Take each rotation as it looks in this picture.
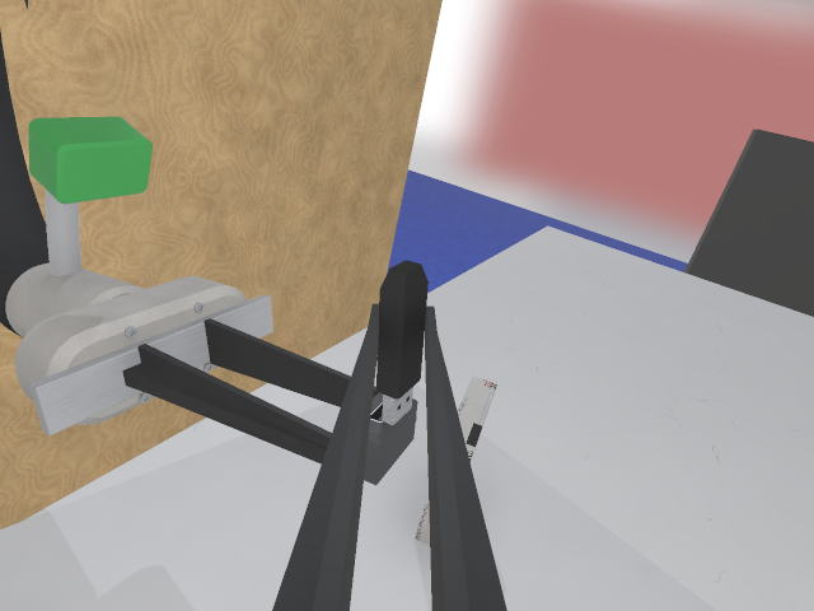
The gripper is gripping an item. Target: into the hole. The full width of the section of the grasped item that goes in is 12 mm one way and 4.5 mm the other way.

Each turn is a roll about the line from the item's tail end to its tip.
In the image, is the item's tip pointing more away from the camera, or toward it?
Away
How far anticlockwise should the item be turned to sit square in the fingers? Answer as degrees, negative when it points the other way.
+31.4
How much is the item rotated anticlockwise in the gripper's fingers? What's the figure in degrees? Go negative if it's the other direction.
-31.4
